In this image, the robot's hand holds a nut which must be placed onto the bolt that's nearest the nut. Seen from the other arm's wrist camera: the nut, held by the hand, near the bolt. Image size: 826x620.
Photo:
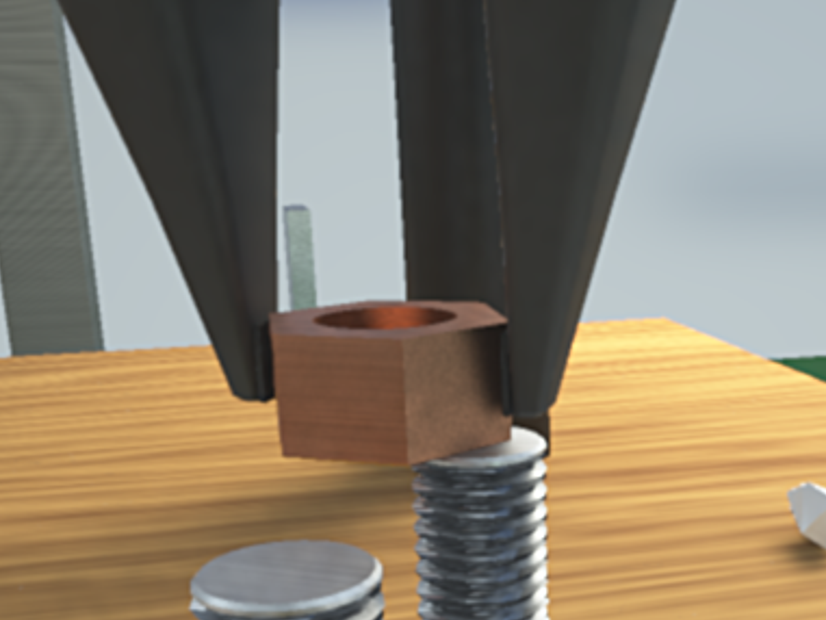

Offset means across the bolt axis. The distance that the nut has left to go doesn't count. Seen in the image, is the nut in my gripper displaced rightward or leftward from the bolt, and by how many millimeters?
Leftward, 15 mm

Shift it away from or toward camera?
Toward

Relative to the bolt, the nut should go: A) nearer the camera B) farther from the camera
A
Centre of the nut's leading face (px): [391, 433]
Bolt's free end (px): [478, 441]
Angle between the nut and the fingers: 0°
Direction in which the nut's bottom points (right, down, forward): [0.02, 0.95, 0.30]
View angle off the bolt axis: 75°
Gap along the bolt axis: 0 mm
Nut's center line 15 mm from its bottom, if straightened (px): [387, 348]
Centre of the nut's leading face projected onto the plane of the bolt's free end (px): [391, 434]
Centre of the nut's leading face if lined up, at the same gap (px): [478, 440]
